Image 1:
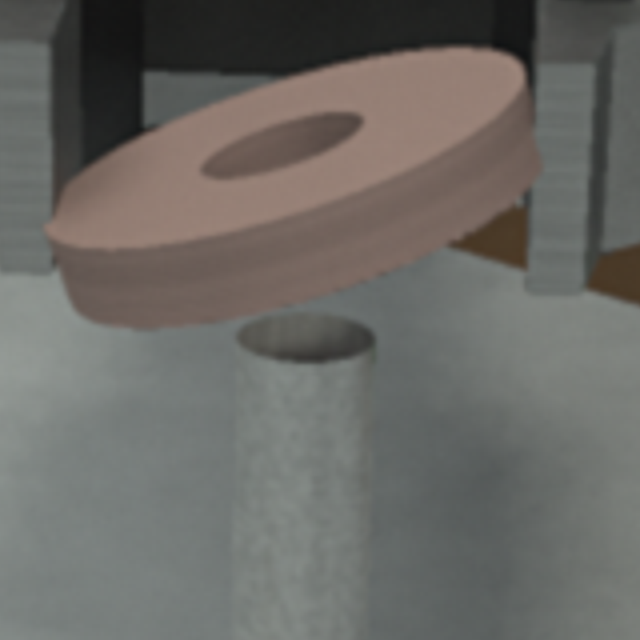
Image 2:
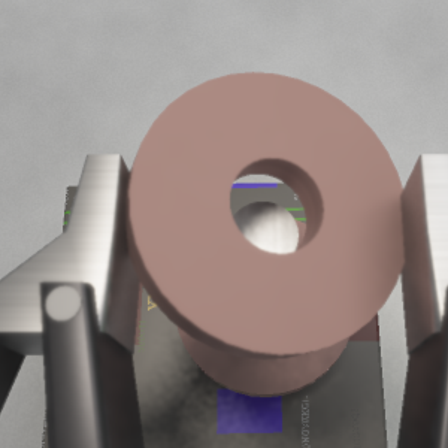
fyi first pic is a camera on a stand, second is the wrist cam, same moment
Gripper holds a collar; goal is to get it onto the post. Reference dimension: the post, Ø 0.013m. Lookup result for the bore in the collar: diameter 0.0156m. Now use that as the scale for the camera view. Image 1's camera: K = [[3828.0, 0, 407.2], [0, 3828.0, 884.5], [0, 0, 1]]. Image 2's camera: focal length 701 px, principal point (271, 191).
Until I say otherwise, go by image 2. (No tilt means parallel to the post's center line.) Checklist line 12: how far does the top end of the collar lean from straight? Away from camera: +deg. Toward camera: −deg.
-3°
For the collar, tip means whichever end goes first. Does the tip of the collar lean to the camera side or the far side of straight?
It leans to the far side, by 3°.
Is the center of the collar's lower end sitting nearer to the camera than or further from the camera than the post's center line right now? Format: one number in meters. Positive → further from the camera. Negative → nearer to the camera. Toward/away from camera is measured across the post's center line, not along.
-0.0006
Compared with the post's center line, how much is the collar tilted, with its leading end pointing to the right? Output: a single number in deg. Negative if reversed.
-18
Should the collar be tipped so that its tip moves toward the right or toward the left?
Its tip should move toward the right.
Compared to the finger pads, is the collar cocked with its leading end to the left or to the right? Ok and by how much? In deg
19° left
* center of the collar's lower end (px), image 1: (307, 225)
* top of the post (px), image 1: (306, 337)
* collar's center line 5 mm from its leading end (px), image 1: (291, 174)
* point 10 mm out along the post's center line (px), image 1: (308, 235)
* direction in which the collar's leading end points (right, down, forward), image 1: [0.29, 0.85, 0.43]
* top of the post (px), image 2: (262, 234)
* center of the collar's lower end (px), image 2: (262, 218)
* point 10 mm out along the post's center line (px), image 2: (261, 216)
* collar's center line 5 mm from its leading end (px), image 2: (271, 209)
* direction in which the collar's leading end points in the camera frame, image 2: [-0.32, 0.31, 0.89]
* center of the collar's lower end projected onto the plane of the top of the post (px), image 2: (263, 237)
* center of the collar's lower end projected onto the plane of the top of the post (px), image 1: (305, 335)
